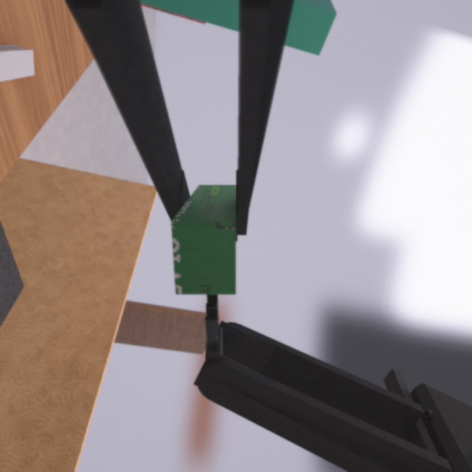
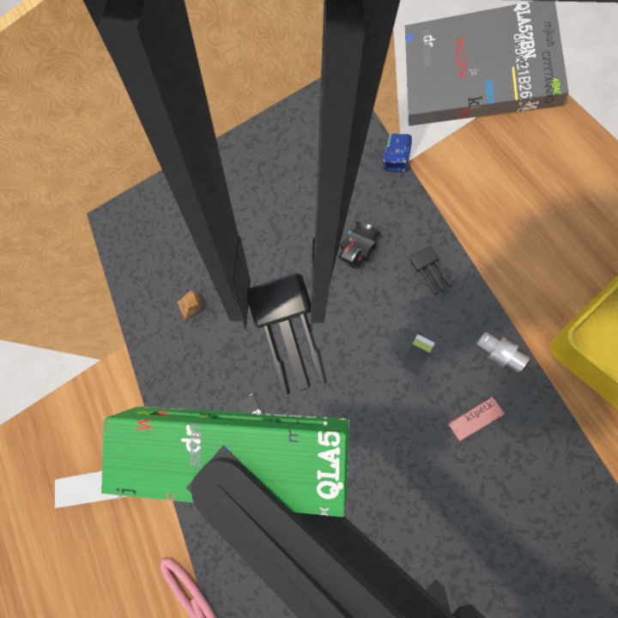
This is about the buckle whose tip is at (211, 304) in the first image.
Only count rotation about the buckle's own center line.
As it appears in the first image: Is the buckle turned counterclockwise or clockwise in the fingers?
counterclockwise
